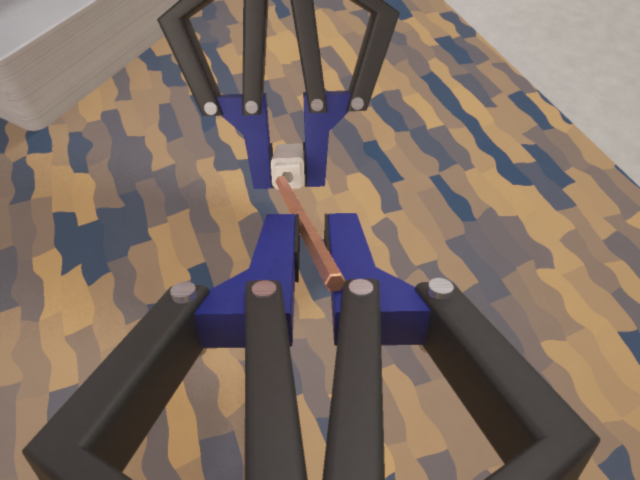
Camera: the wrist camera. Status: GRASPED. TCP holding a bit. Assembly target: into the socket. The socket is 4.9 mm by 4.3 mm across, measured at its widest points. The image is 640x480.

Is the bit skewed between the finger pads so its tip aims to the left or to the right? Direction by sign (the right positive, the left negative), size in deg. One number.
-11
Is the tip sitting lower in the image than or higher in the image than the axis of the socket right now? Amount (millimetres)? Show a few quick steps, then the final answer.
Tip at (281, 181), socket at (287, 177)
Gap along the axis ≈ 7.8 mm
Pushed straight in, it lands at (281, 175)
Its miss has a component of 2.0 px toward the top of the picture
Scale that way ≈ 2.65 px/mm
Offset = 2.0 / 2.65 = 0.8 mm
Final answer: higher, 0.8 mm
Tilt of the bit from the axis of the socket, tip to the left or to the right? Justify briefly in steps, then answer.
Tip at (281, 181)
50 mm back along its center line: (307, 229)
If it were straight, that would be at (273, 232)
The difference has a component of 33.9 px to the right
At about 3.99 px/mm, that's 33.9 / 3.99 = 8.5 mm
Its back end leans asin(8.5 / 50) = 10° that way, so its tip points to the left
Final answer: left
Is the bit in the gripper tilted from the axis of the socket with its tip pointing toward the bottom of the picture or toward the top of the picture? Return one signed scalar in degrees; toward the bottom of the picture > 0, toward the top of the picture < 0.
0
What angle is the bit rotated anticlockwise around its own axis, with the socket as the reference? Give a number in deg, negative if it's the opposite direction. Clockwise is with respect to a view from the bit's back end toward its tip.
-1
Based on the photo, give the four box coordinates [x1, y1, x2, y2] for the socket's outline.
[281, 171, 293, 183]
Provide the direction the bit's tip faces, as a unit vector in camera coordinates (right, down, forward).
[-0.21, -0.37, 0.91]
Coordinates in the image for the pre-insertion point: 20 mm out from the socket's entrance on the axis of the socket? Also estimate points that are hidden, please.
(285, 192)
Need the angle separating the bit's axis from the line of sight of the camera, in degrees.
16°
